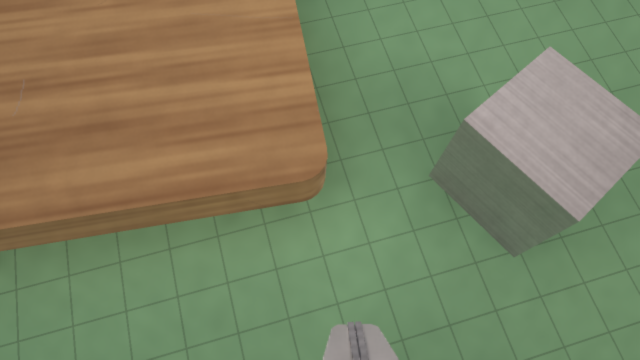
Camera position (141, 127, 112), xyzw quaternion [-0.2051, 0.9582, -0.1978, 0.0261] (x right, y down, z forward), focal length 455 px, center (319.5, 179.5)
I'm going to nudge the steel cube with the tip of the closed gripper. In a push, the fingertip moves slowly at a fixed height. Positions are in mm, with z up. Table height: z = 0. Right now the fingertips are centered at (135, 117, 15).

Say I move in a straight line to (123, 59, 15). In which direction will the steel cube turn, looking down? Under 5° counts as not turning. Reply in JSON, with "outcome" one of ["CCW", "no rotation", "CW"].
{"outcome": "CW"}
